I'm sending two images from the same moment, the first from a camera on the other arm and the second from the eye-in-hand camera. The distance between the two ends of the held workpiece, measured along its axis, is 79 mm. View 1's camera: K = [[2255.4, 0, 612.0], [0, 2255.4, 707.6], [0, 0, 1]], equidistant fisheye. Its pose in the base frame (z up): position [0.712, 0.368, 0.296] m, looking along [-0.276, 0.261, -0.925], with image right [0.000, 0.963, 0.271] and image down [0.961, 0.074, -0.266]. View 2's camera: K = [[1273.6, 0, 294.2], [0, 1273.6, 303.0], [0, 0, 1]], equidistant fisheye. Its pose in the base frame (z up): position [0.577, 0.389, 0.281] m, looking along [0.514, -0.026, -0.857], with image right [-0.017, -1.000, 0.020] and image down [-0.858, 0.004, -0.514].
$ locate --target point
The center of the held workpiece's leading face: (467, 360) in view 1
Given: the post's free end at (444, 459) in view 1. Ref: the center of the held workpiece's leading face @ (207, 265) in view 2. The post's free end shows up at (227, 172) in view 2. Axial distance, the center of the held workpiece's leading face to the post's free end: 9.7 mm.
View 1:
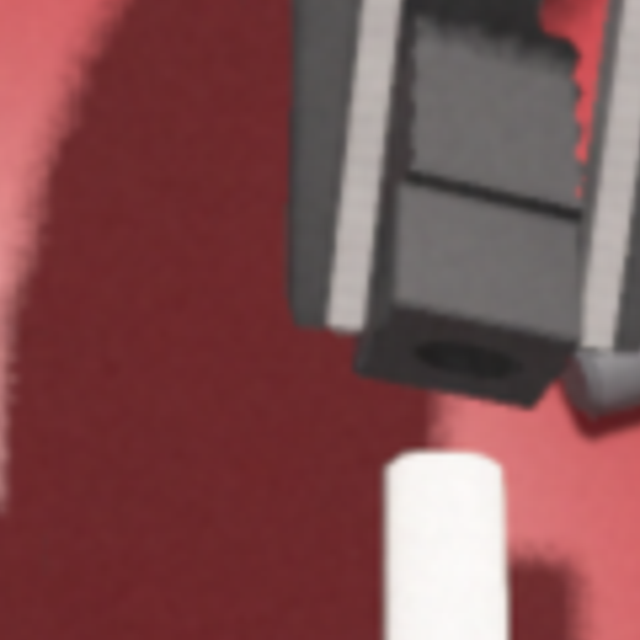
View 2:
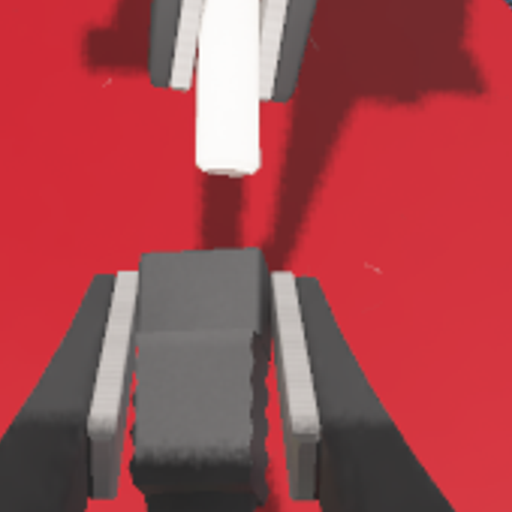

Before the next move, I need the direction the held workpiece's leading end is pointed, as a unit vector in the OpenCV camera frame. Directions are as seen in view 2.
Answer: [0.00, -0.93, 0.37]
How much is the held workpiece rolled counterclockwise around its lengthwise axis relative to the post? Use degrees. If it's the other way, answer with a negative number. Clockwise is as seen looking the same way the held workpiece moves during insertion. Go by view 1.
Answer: 17
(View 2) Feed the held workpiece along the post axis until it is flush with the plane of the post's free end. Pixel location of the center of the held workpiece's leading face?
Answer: (208, 184)
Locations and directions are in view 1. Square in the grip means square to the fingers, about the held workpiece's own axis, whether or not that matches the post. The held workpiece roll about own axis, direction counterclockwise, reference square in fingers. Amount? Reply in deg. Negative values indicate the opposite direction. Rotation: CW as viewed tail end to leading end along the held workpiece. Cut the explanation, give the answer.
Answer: 11
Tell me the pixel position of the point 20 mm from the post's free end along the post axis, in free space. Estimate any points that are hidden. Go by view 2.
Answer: (226, 347)
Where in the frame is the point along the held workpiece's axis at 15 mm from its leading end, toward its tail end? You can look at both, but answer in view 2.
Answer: (203, 400)
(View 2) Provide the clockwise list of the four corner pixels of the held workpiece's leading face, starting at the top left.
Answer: (138, 251), (261, 245), (272, 279), (157, 284)
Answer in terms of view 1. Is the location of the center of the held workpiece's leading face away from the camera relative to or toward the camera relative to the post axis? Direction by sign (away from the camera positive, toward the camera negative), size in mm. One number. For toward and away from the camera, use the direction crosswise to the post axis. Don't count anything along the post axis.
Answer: 3
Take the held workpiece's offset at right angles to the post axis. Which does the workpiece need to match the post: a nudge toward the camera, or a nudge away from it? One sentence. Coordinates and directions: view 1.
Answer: It needs a nudge toward the camera.
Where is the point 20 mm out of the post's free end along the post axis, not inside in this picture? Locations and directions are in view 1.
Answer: (442, 201)
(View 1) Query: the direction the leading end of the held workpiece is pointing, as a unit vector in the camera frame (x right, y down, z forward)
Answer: [0.03, 0.90, -0.43]
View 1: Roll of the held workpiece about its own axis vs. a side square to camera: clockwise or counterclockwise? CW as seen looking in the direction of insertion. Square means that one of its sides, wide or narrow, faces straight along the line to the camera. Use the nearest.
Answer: counterclockwise
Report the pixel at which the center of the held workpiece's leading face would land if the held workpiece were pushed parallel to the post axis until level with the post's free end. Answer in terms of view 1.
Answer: (469, 488)
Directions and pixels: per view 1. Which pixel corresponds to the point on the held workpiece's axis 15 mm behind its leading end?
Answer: (468, 179)
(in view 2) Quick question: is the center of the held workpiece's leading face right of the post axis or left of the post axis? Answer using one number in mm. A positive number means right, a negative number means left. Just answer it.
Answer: -2
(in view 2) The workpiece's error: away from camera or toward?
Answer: Away from the camera.
